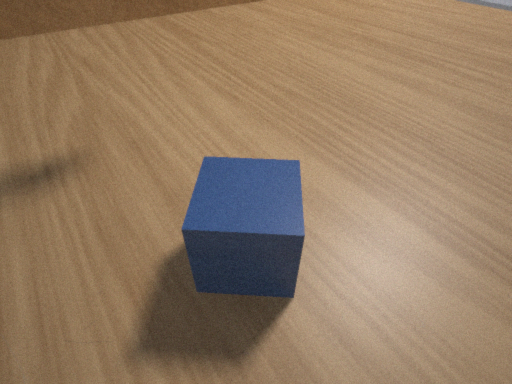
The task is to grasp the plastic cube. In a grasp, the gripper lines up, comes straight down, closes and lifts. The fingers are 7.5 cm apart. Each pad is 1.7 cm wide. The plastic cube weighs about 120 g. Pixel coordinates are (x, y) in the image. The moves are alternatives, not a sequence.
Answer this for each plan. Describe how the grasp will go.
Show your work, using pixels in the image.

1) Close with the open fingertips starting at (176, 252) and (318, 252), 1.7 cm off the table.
Way in: clear.
The fingers overlap it by 3.5 cm from their tips.
Width at the pads: 5.4 cm
Once gripped, the pads press on it about 10° from head-on.
Weight: about 120 g
Center of mass: (248, 226), 1.1 cm horizontally from the middle of where it's gripped
The pads can hold that.
Answer: It's held firmly, and lifts cleanly.

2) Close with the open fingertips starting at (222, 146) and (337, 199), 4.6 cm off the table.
Way in: clear.
The fingers overlap it by 0.6 cm from their tips.
They meet a corner or a slope.
That's too steep for friction to hold.
Answer: It slips out as the fingers close.

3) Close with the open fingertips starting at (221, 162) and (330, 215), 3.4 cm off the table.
Way in: clear.
The fingers overlap it by 1.8 cm from their tips.
They meet a corner or a slope.
That's too steep for friction to hold.
Answer: It slips out as the fingers close.

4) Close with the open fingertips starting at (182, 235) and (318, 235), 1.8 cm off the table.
Way in: clear.
The fingers overlap it by 3.4 cm from their tips.
Width at the pads: 5.3 cm
Once gripped, the pads press on it about 10° from head-on.
Weight: about 120 g
Center of mass: (248, 226), 0.1 cm horizontally from the middle of where it's gripped
The pads can hold that.
Answer: It's held firmly, and lifts cleanly.

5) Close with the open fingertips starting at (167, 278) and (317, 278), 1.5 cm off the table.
Way in: clear.
The fingers overlap it by 3.7 cm from their tips.
Width at the pads: 5.4 cm
Once gripped, the pads press on it about 10° from head-on.
Weight: about 120 g
Center of mass: (248, 226), 2.4 cm horizontally from the middle of where it's gripped
The pads can hold that.
Answer: It's held firmly, and lifts cleanly.

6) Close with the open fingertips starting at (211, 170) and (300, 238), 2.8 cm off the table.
Way in: a finger hits the plastic cube at (293, 215).
Answer: A finger hits the plastic cube on the way in.
